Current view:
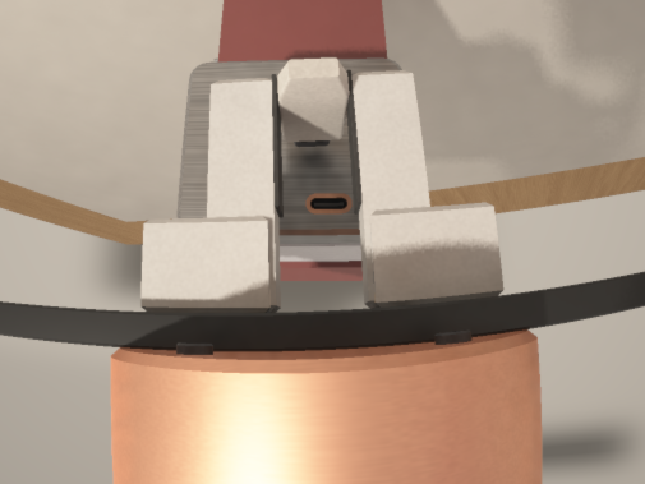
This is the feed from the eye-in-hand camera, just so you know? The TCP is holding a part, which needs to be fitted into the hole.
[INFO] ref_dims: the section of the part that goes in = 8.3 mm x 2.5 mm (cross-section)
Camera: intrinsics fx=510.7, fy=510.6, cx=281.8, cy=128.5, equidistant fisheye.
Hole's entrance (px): (328, 203)
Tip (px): (311, 142)
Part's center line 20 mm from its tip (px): (312, 103)
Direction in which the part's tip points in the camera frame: [0.04, 0.40, 0.91]
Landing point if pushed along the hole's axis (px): (312, 147)
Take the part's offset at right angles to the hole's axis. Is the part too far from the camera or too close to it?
Too far from the camera, by 13.9 mm.
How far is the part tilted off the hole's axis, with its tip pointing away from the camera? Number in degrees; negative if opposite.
-1.2
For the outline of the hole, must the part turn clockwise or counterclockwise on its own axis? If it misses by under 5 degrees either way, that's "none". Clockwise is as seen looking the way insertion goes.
none
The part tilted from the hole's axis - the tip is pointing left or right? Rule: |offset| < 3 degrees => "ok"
ok
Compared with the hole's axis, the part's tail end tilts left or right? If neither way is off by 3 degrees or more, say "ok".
ok
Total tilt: 2.3 degrees
